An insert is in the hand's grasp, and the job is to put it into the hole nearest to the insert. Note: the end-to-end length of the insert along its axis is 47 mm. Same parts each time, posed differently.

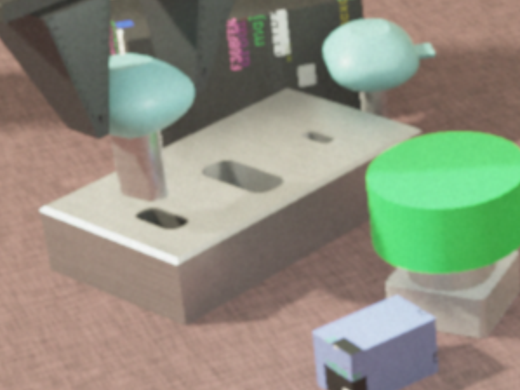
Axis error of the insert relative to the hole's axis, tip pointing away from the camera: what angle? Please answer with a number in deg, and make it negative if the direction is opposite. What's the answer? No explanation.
-7
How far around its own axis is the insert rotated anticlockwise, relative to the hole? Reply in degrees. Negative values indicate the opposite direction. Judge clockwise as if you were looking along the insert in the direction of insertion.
0
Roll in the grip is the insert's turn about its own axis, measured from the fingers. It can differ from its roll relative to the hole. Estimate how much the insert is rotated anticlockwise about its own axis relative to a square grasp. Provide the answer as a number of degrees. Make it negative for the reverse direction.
0
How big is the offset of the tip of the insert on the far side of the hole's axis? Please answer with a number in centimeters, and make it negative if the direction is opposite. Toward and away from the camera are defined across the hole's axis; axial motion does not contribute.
-0.5
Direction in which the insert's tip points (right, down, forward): [0.07, 0.90, 0.42]

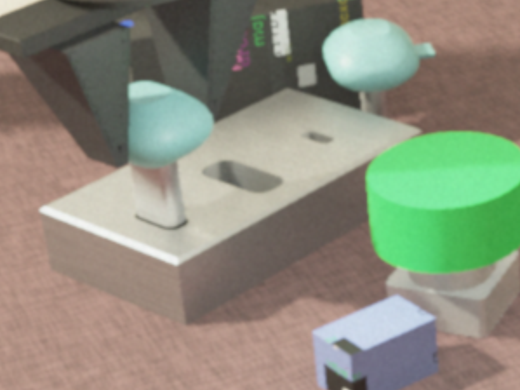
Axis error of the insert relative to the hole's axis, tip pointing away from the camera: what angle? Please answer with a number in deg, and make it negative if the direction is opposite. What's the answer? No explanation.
0
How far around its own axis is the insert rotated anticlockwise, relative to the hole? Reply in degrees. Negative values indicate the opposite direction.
0
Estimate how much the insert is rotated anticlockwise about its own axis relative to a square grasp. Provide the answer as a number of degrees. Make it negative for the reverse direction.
0
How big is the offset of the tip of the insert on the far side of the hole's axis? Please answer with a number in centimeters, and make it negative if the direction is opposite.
0.0
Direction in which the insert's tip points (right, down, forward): [0.03, 0.85, 0.53]

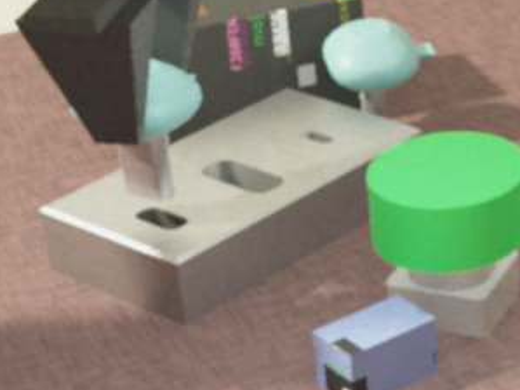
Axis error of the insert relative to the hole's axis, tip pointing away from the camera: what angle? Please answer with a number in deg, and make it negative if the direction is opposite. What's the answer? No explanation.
-1
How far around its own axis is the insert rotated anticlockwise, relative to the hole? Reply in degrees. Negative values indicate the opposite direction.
6
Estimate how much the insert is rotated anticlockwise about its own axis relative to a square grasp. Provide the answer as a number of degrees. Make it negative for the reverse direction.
-23
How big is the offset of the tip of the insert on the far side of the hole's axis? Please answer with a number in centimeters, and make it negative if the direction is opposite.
0.1
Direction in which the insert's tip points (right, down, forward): [0.05, 0.86, 0.51]
